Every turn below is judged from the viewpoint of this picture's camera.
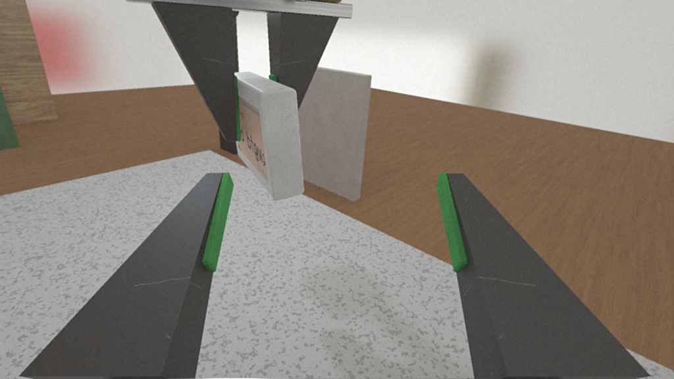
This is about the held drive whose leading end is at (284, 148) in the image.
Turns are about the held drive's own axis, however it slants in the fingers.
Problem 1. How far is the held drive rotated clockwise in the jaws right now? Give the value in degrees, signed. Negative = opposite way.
-5
